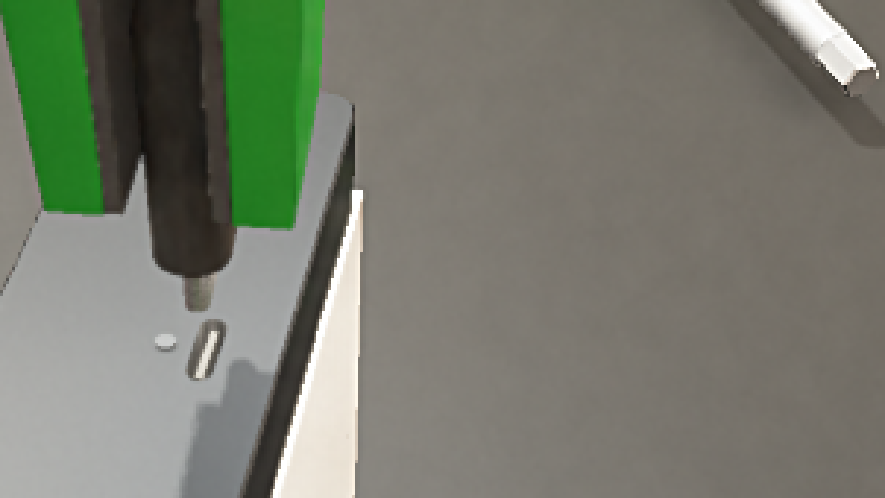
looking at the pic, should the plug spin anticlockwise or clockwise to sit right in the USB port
clockwise
